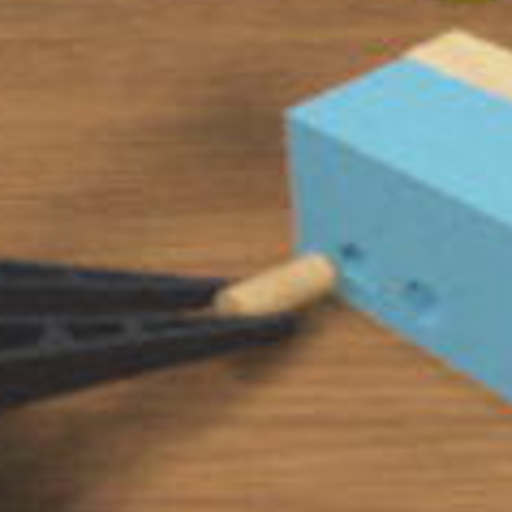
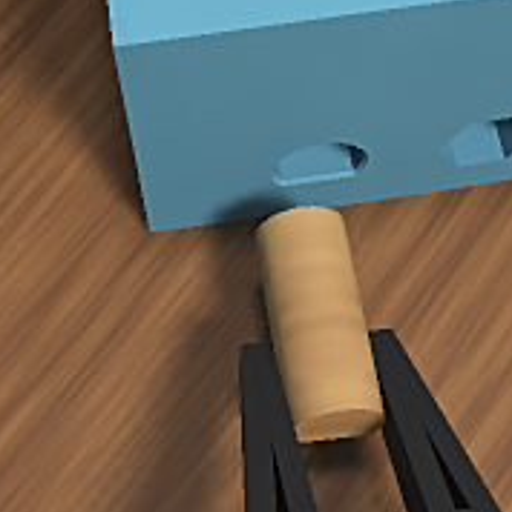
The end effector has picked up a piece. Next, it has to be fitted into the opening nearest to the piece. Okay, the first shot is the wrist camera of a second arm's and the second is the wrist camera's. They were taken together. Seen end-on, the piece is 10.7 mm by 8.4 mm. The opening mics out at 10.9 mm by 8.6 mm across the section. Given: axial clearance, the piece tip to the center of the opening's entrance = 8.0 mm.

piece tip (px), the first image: (318, 275)
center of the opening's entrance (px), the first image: (356, 268)
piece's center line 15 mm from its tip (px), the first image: (268, 298)
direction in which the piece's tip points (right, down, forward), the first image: [0.73, -0.35, 0.59]
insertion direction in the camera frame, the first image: [0.73, -0.43, 0.53]
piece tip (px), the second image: (299, 230)
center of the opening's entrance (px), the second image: (319, 167)
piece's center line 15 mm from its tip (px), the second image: (321, 343)
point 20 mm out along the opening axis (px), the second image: (348, 319)
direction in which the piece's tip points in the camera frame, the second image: [-0.07, -0.77, 0.64]
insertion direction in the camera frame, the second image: [-0.08, -0.83, 0.55]
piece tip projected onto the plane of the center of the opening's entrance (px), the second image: (288, 171)
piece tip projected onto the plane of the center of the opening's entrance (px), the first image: (344, 261)

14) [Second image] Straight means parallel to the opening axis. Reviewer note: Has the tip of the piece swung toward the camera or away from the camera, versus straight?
The tip has swung 6° away from the camera.

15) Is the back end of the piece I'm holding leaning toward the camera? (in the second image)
Yes.

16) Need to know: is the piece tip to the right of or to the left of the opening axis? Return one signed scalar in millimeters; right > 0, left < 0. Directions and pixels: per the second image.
-3.8

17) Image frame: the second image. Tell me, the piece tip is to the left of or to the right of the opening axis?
left

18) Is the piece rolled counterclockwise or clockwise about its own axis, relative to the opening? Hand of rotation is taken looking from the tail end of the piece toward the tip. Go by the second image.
clockwise

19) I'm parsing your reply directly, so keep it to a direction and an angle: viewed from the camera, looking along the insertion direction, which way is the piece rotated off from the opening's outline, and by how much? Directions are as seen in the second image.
clockwise 6°
